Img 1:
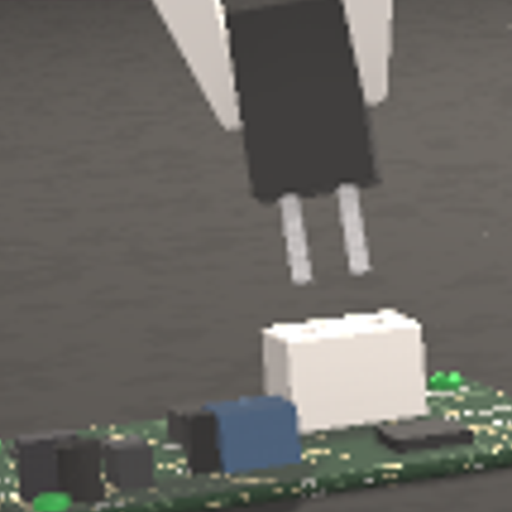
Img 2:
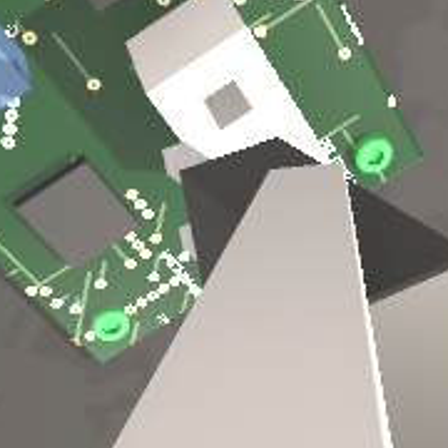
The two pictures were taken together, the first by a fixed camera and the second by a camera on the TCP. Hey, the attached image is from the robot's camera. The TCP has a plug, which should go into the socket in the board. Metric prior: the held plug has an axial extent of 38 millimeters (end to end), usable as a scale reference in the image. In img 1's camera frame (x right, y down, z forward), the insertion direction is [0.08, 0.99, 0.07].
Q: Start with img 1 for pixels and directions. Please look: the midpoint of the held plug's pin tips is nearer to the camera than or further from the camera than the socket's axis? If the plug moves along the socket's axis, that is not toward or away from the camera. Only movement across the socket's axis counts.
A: Nearer
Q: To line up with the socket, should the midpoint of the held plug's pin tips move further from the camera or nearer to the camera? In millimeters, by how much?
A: 8 mm further
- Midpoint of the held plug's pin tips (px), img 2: [184, 196]
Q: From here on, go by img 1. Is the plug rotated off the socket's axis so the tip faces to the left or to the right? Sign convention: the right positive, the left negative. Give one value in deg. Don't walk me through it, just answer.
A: +5
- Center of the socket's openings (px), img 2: [248, 137]
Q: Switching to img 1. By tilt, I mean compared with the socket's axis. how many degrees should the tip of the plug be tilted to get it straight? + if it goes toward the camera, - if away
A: -15°
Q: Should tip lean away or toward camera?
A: away
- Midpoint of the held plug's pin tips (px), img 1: [332, 277]
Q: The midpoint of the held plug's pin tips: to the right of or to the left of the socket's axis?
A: Left
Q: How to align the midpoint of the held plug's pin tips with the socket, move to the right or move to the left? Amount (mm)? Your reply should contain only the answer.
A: 1 mm right
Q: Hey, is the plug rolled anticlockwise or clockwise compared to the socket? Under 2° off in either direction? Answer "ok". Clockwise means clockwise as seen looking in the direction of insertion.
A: Clockwise
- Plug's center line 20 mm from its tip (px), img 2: [292, 282]
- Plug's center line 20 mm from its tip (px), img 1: [308, 132]
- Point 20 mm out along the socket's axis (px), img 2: [305, 244]
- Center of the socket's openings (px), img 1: [340, 325]
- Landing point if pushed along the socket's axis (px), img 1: [336, 336]
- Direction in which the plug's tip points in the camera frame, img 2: [-0.52, -0.45, 0.73]
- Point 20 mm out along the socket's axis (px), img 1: [329, 181]
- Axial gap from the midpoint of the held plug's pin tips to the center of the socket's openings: 8 mm
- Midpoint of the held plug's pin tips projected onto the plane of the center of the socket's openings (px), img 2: [168, 155]
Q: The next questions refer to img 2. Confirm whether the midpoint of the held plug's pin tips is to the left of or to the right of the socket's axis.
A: Left
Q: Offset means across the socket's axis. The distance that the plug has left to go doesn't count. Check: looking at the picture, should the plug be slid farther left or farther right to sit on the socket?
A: Farther right
